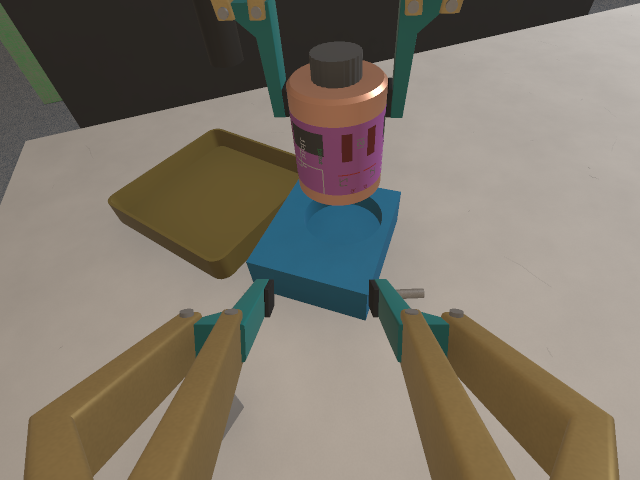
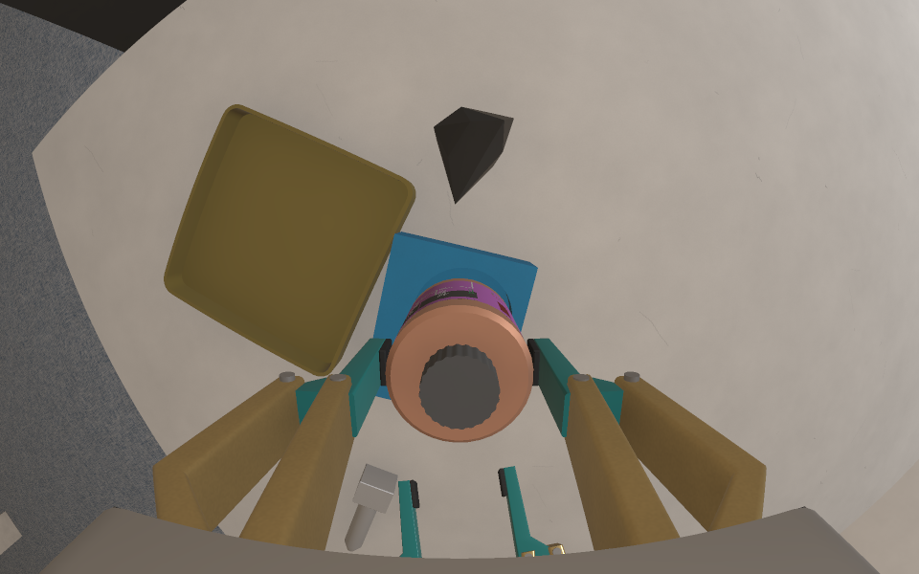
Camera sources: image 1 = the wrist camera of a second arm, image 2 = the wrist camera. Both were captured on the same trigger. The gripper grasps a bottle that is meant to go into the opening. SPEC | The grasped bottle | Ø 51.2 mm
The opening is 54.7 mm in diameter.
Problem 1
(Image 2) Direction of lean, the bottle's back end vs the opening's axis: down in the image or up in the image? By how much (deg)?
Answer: 0°

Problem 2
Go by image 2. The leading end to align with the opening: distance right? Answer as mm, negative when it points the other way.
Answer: +1.6

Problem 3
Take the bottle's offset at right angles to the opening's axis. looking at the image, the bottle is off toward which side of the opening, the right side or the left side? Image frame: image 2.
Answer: the left side

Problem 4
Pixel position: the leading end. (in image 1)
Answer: (339, 180)

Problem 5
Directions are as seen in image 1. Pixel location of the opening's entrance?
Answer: (342, 215)

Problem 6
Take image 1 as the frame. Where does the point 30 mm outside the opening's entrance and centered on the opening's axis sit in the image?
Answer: (341, 181)

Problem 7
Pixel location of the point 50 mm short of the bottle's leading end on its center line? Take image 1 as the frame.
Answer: (337, 106)

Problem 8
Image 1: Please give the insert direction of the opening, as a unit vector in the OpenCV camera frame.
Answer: [0.06, 0.67, 0.74]

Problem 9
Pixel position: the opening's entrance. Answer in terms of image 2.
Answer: (462, 317)

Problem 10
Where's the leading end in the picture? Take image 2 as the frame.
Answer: (459, 330)

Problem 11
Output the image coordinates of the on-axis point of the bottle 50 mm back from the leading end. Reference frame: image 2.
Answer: (459, 365)

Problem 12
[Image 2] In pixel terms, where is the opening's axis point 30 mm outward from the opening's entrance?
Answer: (462, 331)

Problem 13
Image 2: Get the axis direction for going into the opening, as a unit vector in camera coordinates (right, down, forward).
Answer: [0.00, -0.16, 0.99]

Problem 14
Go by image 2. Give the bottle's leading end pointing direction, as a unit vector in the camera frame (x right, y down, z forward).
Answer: [0.00, -0.16, 0.99]

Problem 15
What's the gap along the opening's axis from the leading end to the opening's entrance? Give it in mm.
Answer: 30.2 mm

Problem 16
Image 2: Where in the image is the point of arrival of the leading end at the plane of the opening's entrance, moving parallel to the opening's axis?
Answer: (459, 316)

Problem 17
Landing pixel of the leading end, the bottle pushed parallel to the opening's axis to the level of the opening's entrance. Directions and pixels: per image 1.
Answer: (340, 214)

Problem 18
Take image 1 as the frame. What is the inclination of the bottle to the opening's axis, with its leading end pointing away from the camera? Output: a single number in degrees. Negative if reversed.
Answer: 0
